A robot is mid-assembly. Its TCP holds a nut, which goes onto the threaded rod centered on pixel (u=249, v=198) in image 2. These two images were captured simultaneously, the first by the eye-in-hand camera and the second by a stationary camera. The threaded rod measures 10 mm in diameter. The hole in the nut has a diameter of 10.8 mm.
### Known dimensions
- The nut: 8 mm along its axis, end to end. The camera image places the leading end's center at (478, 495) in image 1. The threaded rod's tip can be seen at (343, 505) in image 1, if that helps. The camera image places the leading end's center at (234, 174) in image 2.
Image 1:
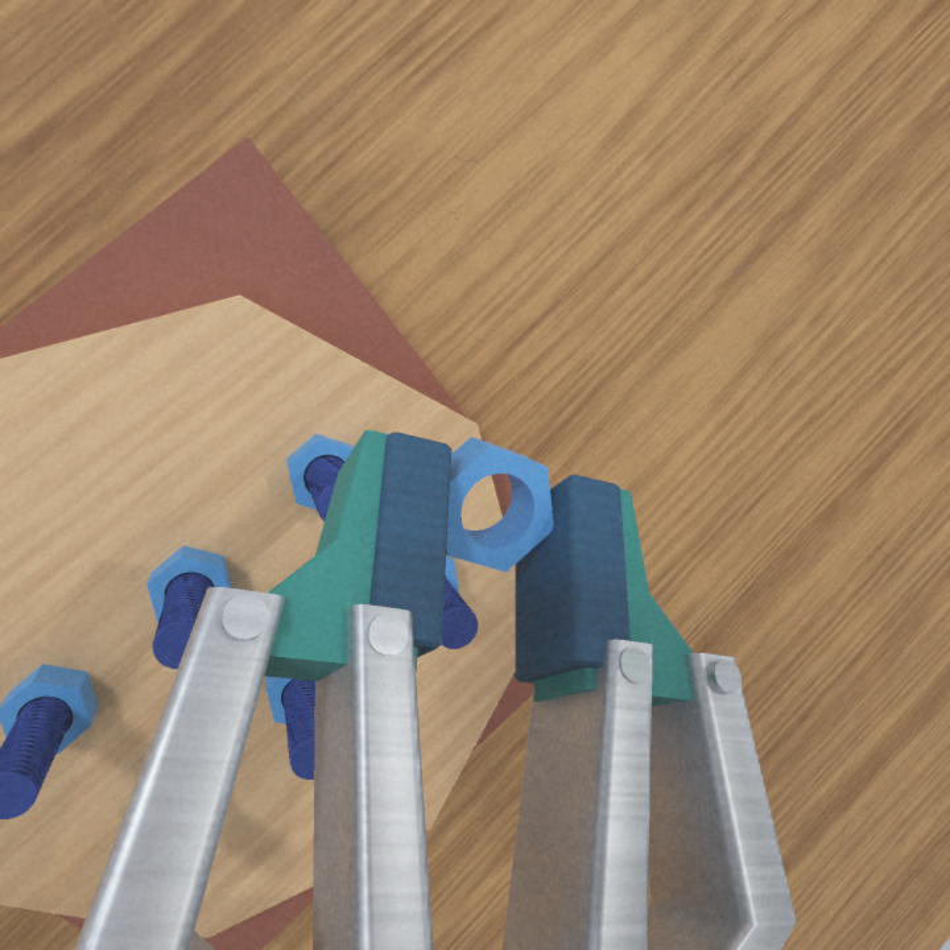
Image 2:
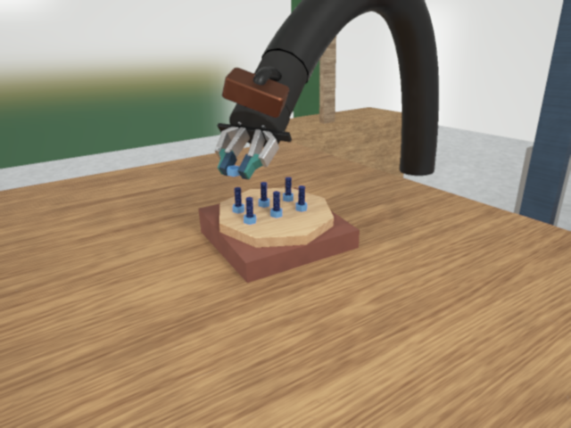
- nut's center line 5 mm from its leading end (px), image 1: (489, 504)
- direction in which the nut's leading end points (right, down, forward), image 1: [-0.32, -0.22, 0.92]
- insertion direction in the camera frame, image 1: [-0.32, -0.21, 0.92]
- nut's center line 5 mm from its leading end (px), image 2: (234, 170)
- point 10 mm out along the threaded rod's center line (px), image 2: (249, 191)
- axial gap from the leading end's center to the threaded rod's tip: 35.7 mm
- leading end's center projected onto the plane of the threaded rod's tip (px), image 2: (235, 200)
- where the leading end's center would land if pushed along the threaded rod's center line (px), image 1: (420, 453)
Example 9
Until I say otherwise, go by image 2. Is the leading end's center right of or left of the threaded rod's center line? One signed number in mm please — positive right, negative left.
-17.6
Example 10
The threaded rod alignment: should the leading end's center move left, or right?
right
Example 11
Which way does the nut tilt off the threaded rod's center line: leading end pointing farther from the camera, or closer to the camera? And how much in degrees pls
1 deg closer
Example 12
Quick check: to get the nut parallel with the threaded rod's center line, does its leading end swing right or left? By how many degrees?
0 deg
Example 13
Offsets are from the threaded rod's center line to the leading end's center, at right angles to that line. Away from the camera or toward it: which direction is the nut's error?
Toward the camera.
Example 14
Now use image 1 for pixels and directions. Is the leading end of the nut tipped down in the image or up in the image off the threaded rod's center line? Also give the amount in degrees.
1 deg up
